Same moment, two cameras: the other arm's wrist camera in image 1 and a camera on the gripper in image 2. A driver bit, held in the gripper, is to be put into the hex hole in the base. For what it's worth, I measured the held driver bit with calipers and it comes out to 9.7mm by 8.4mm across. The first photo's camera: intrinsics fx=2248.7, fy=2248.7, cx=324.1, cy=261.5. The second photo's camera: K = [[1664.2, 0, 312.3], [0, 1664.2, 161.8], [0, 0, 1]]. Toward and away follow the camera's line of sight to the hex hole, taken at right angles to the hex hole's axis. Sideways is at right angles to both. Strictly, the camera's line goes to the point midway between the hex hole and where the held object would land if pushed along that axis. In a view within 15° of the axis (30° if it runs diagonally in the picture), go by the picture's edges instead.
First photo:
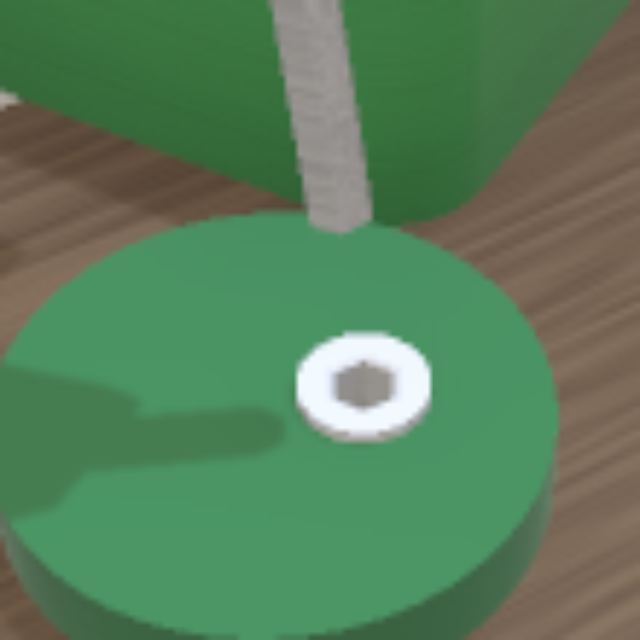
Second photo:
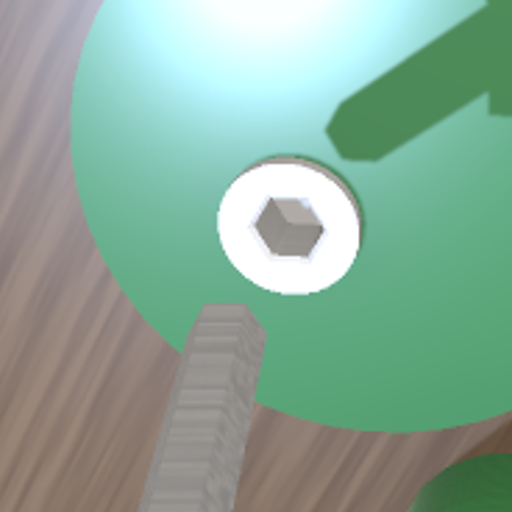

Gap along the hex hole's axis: 36.9 mm
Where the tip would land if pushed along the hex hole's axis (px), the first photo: (348, 397)
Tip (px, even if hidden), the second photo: (228, 331)
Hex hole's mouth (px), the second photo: (288, 230)
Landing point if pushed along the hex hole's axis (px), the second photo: (290, 206)
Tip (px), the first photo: (341, 215)
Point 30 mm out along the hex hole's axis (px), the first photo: (358, 237)

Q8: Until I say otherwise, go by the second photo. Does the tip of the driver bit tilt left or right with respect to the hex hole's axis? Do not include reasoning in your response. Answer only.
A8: Left

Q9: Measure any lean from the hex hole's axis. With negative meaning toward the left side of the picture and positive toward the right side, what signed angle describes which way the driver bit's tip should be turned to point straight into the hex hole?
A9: +7°
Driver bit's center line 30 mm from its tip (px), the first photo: (311, 36)
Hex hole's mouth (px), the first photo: (363, 382)

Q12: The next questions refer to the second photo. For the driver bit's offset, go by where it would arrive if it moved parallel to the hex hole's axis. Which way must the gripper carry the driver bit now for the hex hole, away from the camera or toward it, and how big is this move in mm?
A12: Away from the camera, 3.5 mm.

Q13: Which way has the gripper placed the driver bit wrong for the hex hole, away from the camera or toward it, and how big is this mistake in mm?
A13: Toward the camera, 3.5 mm.

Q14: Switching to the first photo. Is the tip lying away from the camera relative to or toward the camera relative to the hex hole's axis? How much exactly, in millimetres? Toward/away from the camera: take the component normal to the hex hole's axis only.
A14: Toward, 2.9 mm

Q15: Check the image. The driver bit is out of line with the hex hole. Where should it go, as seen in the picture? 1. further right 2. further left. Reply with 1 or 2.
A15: 1
